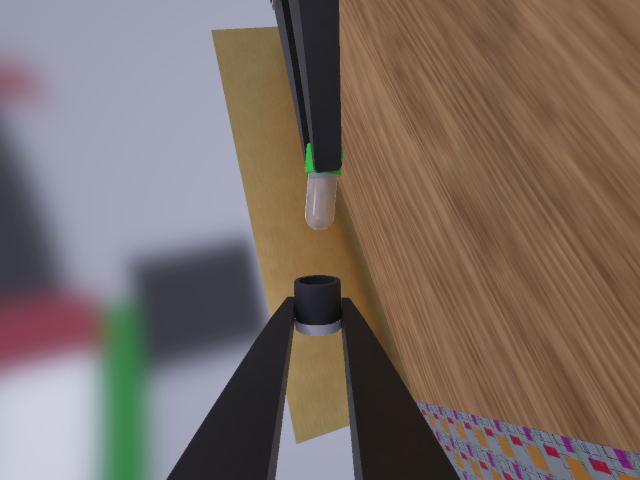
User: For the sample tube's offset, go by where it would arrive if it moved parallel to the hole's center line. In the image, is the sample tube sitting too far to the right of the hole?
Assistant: Yes
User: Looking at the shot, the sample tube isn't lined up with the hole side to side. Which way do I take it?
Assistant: Left
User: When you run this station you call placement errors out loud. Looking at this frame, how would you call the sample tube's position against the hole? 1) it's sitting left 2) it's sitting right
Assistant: 2
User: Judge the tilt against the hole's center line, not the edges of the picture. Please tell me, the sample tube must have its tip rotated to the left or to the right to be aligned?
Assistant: To the right.
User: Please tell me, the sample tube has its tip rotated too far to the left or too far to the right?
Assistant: Too far to the left.
